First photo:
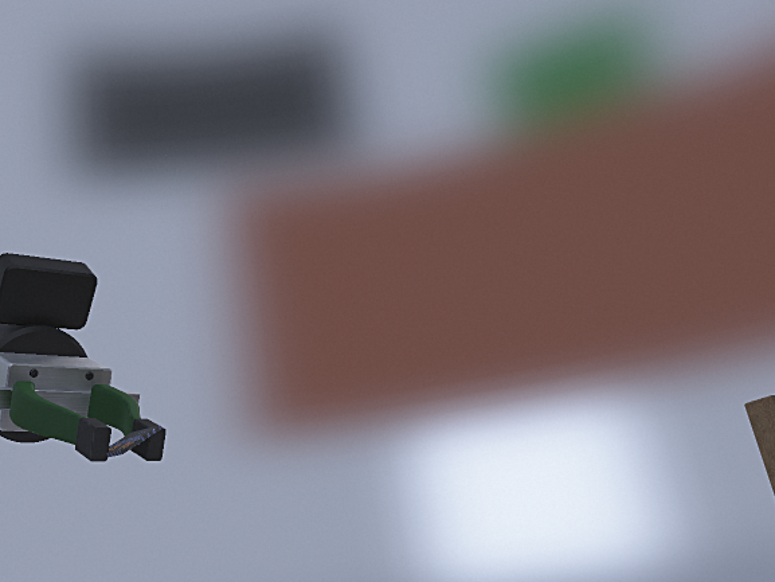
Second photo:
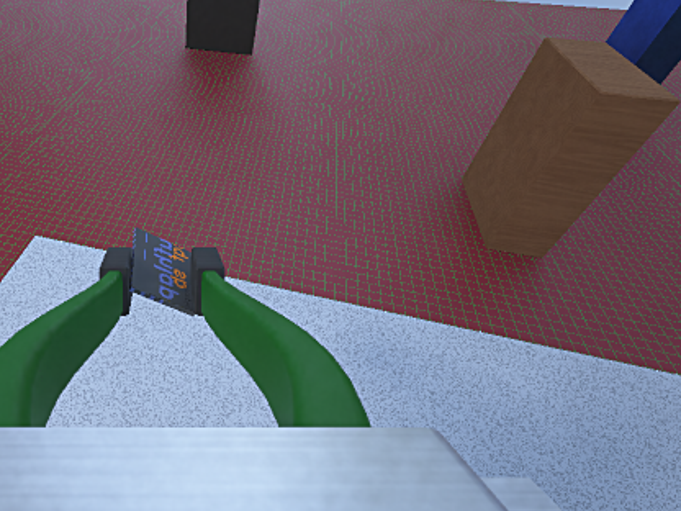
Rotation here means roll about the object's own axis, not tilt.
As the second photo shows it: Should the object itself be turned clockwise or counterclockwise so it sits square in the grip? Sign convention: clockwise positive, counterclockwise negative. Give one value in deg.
-29.8

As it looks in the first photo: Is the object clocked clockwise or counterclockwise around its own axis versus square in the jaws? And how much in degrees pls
29.8° counterclockwise

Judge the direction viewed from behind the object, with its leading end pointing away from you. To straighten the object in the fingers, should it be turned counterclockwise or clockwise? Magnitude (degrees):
29.8° counterclockwise
